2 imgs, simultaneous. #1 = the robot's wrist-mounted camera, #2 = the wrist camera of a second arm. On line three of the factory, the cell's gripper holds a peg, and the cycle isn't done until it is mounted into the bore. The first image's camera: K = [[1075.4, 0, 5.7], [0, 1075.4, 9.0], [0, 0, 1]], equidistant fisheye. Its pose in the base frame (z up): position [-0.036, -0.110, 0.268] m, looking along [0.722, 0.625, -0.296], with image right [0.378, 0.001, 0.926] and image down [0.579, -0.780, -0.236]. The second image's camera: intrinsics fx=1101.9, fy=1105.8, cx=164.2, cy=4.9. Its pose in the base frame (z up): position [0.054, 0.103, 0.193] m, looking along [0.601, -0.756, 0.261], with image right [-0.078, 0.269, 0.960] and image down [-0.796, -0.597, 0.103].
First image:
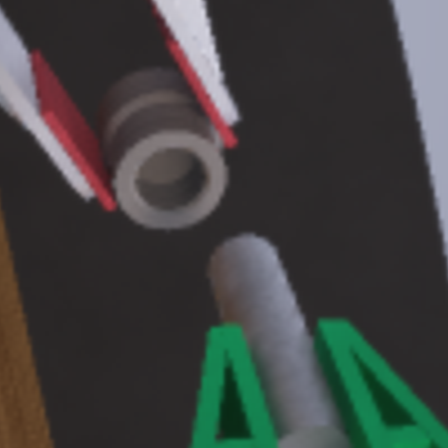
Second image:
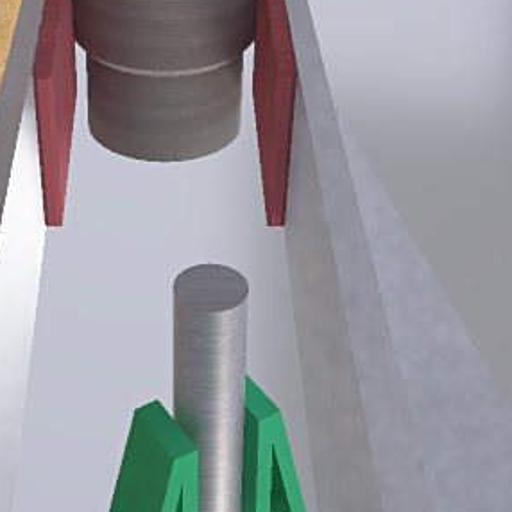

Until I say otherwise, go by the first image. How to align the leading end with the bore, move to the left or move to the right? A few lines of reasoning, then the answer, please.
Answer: Leading end at (242,265), bore at (171,181)
Gap along the axis ≈ 29.1 mm
Pushed straight in, it lands at (211,176)
Its miss has a component of 39.9 px to the right
Scale that way ≈ 5.6 px/mm
Offset = 39.9 / 5.6 = 7.1 mm
Final answer: left

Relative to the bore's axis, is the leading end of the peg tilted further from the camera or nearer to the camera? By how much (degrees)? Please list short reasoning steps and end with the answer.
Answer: If it were straight, the peg would be seen about 36° from end-on
It's seen about 36° from end-on
Its back end leans 36 - 36 = 0°
Final answer: 0°
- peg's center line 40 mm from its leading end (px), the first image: (301,437)
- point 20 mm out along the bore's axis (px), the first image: (187,240)
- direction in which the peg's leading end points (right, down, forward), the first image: [0.00, -0.34, 0.94]
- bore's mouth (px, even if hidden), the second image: (164,121)
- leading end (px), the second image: (210,287)
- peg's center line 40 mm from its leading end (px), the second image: (206,491)
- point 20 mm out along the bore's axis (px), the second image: (164,247)
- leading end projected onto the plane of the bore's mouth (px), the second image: (214,109)

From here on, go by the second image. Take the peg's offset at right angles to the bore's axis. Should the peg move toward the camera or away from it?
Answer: toward

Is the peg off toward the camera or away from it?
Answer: away
